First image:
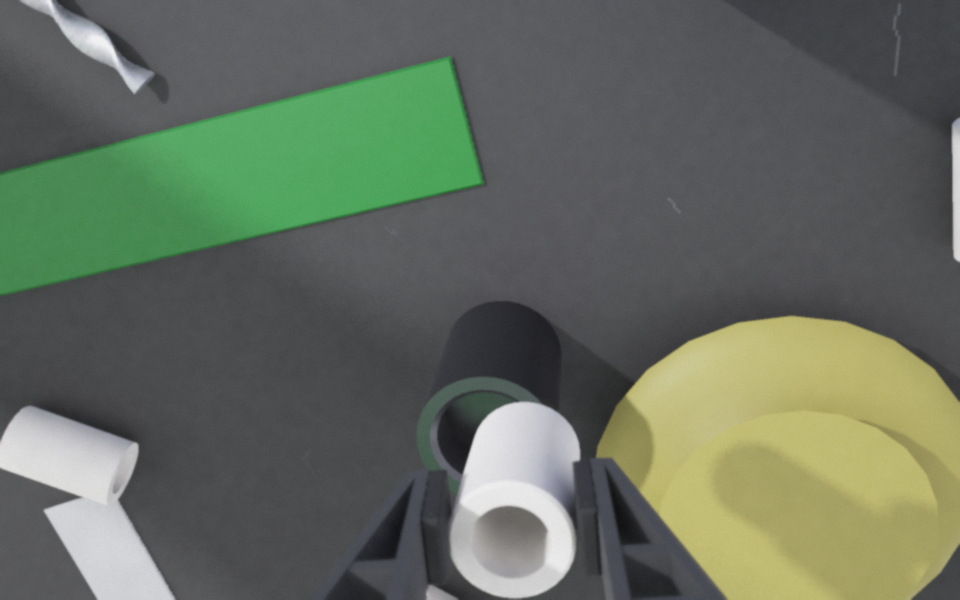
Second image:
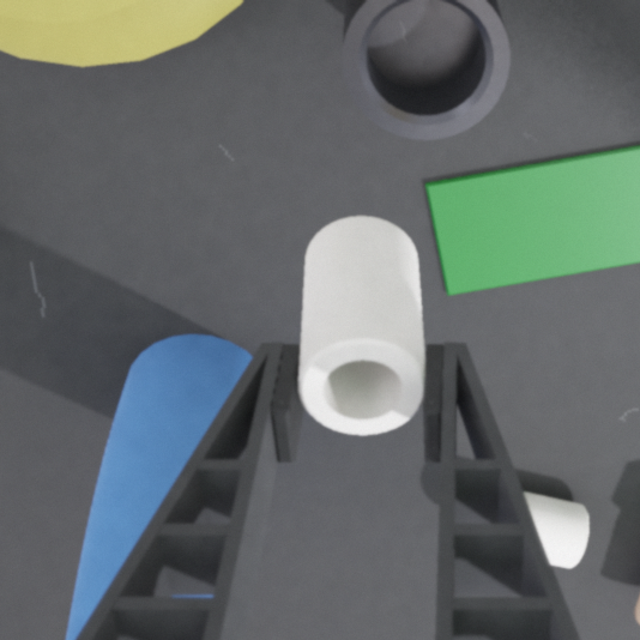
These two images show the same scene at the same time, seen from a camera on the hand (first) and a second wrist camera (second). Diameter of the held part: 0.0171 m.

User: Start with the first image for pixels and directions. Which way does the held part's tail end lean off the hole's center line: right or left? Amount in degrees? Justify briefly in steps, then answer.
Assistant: Leading end at (526, 452)
20 mm back along its center line: (516, 509)
If it were straight, that would be at (518, 522)
The difference has a component of 3.9 px left
At about 7.1 px/mm, that's 3.9 / 7.1 = 0.5 mm
Its tail end leans asin(0.5 / 20) = 1° that way, so its leading end points right
Answer: 1 degree left
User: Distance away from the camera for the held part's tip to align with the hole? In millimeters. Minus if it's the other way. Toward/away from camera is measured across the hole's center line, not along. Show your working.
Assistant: The first image: leading end at (526, 452), hole at (486, 440)
The second image: leading end at (361, 263), hole at (426, 61)
Let g be the gap along the axis, d the offset away from the first image's camera, and s the offset to the right in the first image
s ≈ 7.4 mm
In the first image it looks 0.5 mm out along the axis: 0.49 g + 0.87 d - 0.03 s = 0.5
In the second image it looks 28.6 mm out along the axis: 0.34 g - 0.89 d - 0.29 s = 28.6
Solving: g = 37.4 mm, d = -20.2 mm
Answer: 20.2
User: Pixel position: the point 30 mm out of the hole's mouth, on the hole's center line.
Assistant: (469, 523)
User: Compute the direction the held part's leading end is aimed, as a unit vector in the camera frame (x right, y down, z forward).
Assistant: [0.12, -0.26, 0.96]
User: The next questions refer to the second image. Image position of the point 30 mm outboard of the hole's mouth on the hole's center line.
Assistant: (434, 132)
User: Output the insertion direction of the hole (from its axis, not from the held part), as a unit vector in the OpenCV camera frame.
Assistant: [-0.07, -0.56, 0.82]
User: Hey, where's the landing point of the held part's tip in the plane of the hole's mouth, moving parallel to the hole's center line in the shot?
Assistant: (362, 160)
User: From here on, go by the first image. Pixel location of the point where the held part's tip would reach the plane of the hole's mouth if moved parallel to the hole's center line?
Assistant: (537, 358)
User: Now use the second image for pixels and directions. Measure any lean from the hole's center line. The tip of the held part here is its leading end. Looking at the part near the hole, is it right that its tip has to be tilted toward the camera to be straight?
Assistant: No
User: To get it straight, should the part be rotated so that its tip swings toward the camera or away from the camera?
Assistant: Away from the camera
